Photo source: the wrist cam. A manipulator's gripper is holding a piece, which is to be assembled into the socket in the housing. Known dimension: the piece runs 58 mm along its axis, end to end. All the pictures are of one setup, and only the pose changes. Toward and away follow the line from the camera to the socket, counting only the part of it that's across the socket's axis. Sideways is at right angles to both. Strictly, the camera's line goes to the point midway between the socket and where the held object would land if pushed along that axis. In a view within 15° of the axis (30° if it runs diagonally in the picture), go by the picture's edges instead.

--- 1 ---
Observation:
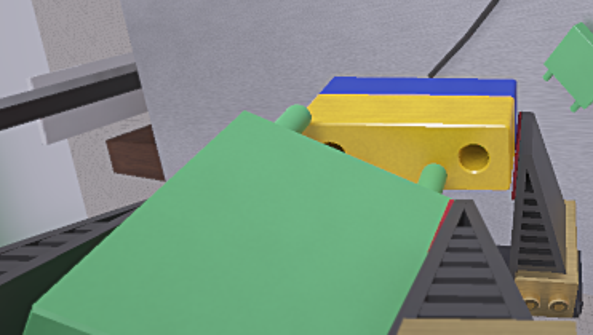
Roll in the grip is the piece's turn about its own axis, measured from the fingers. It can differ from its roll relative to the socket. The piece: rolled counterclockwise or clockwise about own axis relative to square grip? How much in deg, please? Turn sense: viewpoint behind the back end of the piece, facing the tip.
26° clockwise

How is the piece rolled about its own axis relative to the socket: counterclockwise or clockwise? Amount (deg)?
26° clockwise

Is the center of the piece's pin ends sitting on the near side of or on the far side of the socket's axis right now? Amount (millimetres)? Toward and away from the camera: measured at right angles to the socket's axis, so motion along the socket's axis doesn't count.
0 mm

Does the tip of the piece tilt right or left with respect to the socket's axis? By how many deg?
0°

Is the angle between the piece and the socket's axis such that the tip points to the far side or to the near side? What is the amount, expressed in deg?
0°

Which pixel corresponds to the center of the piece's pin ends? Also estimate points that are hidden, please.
[368, 144]

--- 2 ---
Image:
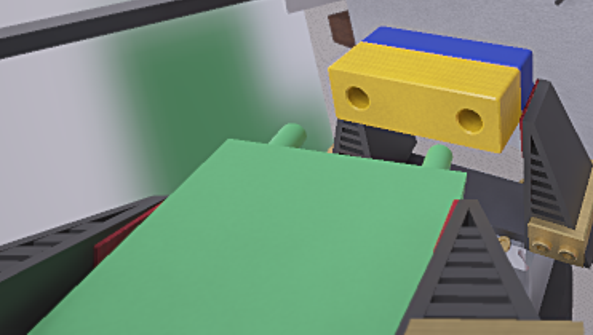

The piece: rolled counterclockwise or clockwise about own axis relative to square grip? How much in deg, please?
8° clockwise

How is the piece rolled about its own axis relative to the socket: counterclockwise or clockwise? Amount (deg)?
8° clockwise

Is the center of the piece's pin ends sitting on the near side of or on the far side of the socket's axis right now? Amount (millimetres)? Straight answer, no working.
4 mm to the near side

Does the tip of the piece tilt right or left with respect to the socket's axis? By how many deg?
8° left

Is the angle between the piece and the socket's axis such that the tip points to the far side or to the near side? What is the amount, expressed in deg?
17° to the far side

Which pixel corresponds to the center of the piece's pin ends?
[367, 144]

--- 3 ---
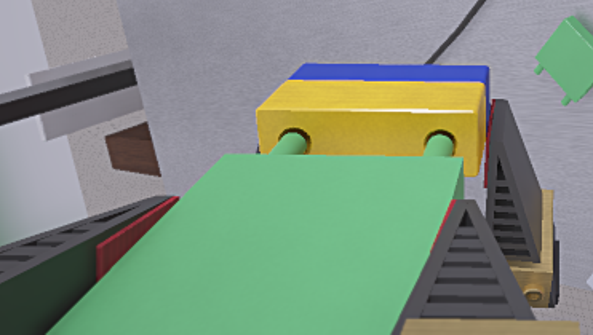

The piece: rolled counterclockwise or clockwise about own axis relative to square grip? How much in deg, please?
0°

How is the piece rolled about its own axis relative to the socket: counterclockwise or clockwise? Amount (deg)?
0°

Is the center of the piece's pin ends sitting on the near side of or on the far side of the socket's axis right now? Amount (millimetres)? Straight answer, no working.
0 mm

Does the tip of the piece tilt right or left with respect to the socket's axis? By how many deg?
0°

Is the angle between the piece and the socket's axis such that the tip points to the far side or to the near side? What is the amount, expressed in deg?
0°

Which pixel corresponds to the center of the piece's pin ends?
[367, 144]

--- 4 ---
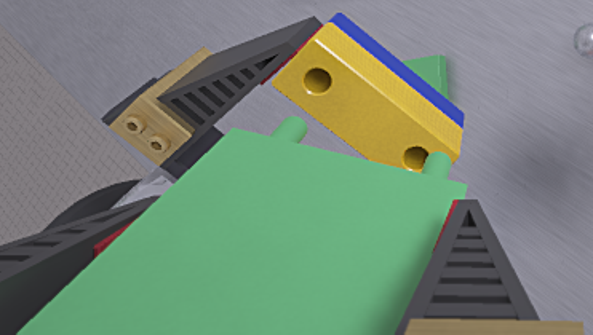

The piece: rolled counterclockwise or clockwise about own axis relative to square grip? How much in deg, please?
15° clockwise

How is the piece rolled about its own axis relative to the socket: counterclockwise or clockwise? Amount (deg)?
28° counterclockwise

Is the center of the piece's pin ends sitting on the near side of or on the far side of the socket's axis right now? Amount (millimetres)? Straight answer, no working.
5 mm to the near side

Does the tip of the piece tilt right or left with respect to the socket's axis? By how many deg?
4° right

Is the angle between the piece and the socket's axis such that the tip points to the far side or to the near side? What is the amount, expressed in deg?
5° to the near side

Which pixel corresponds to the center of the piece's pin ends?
[367, 144]

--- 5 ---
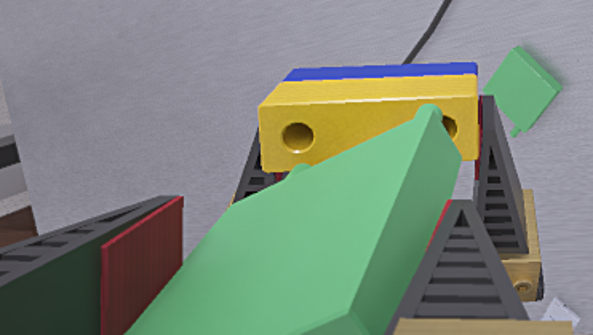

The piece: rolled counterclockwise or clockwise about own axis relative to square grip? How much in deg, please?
28° counterclockwise

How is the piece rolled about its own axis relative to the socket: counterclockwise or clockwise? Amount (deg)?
28° counterclockwise

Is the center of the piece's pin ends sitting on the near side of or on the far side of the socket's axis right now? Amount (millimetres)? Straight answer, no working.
0 mm

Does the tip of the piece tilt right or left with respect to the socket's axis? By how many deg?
5° right

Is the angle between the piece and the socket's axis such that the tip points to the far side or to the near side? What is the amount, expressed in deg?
8° to the near side

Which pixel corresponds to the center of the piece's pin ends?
[367, 144]

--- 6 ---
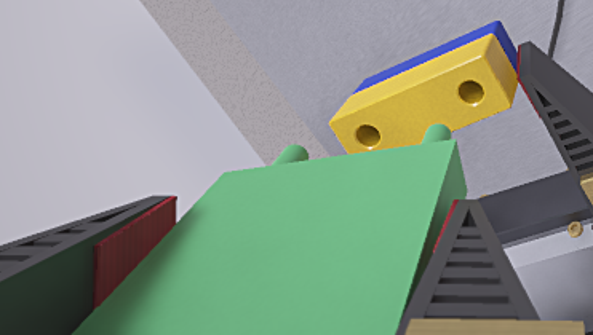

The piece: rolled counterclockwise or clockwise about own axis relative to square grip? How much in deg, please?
10° counterclockwise

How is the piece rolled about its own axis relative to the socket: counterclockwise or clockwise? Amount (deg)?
17° clockwise

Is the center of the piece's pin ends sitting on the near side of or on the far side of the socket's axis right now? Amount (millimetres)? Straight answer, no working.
4 mm to the near side

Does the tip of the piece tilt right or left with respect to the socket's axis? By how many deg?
2° left

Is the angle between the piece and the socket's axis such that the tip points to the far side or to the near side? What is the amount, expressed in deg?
4° to the far side

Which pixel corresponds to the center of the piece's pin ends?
[367, 144]

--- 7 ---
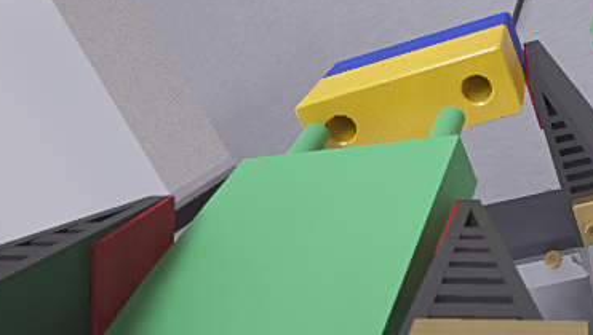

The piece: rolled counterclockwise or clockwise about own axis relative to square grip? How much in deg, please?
15° counterclockwise

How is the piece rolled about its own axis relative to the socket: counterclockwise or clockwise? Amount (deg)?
4° clockwise

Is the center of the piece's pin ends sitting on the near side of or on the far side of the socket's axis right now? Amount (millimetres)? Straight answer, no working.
3 mm to the far side

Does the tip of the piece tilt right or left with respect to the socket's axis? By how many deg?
1° right

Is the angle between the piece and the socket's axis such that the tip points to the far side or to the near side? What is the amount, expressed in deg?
13° to the near side

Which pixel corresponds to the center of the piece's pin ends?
[384, 123]

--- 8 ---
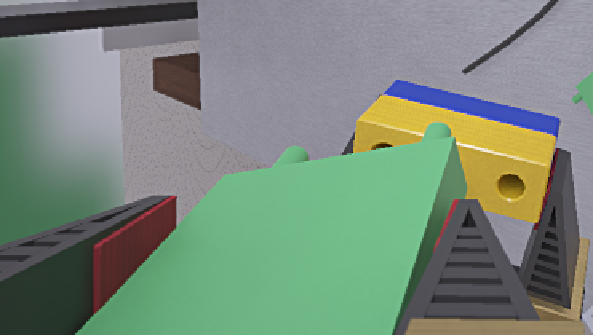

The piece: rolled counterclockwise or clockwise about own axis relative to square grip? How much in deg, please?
11° counterclockwise

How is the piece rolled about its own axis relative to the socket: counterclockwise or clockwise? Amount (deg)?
21° counterclockwise

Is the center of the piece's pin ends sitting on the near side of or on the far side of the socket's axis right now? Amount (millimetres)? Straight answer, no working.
4 mm to the near side

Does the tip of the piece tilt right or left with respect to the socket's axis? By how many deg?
7° left

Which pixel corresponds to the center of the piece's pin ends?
[367, 144]
